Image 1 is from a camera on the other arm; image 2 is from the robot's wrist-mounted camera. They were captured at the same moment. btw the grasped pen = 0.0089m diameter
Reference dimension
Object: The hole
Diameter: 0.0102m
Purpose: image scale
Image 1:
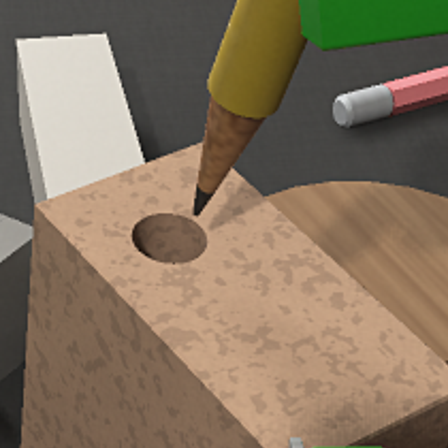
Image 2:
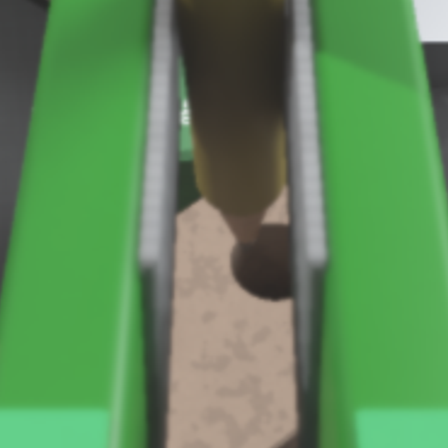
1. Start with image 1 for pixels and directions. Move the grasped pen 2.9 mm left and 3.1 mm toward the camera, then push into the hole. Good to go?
Not yet. That move goes the wrong way. Tilt the grasped pen's rear end 9° left, pivoting on its leading end. Move the grasped pen 2.9 mm left and 3.1 mm away from the camera. Then push it straight in.

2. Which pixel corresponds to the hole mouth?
(169, 238)

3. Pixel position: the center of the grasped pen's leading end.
(195, 213)

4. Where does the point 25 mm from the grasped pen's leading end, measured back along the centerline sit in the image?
(260, 52)

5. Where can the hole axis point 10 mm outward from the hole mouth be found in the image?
(179, 177)

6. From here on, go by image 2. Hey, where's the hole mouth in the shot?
(274, 261)

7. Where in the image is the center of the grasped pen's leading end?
(246, 248)

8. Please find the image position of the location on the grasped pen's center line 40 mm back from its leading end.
(234, 74)

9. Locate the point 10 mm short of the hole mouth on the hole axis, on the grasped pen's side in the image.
(276, 213)

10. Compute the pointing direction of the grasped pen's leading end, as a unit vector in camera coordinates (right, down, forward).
[0.03, 0.52, 0.86]

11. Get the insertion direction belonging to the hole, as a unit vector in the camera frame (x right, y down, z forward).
[0.00, 0.65, 0.76]

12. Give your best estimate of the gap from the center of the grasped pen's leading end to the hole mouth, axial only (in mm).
7.2 mm

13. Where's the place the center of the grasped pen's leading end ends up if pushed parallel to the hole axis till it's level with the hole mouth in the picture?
(245, 282)

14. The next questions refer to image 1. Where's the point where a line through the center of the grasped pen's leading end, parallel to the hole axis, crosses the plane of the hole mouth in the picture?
(188, 256)

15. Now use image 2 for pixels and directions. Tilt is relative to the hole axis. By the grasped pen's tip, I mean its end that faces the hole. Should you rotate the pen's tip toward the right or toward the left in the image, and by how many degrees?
Toward the left, 2°

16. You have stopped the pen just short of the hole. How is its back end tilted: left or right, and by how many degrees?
Left, 2°

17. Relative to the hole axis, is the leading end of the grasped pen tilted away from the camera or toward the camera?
Away

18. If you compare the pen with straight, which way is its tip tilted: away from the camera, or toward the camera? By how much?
Away from the camera, 9 degrees
